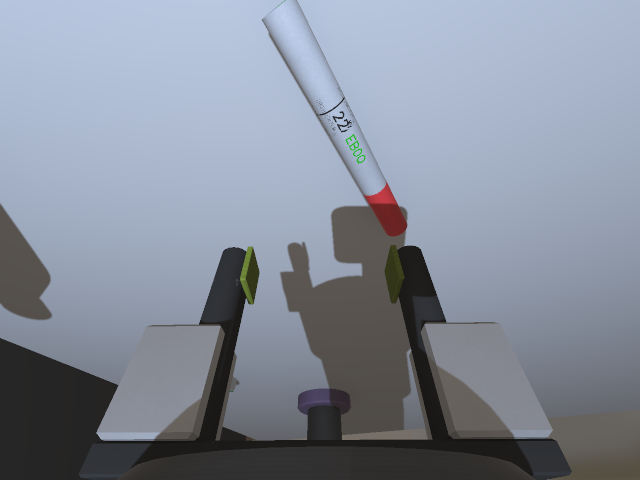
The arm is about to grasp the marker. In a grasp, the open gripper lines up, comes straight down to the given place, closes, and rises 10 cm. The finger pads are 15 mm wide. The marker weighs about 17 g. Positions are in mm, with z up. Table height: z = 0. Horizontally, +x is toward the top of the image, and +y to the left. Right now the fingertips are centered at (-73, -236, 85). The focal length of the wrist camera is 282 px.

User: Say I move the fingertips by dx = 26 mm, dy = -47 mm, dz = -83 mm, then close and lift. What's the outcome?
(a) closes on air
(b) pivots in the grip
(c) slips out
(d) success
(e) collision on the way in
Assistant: e

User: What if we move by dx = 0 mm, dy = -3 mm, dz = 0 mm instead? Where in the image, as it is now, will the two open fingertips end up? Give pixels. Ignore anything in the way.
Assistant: (265, 259) and (396, 258)

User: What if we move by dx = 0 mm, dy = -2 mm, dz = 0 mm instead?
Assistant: (263, 259) and (393, 258)

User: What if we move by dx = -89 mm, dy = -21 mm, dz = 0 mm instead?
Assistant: (315, 357) and (397, 357)

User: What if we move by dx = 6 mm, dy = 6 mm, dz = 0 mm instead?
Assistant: (239, 249) and (374, 247)

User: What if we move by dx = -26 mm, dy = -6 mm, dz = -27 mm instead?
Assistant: (285, 252) and (381, 251)

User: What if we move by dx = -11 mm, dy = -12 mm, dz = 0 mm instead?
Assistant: (291, 277) and (412, 276)

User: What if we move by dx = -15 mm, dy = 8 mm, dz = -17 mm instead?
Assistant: (251, 252) and (358, 251)

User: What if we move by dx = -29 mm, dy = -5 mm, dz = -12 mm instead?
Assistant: (280, 281) and (382, 280)
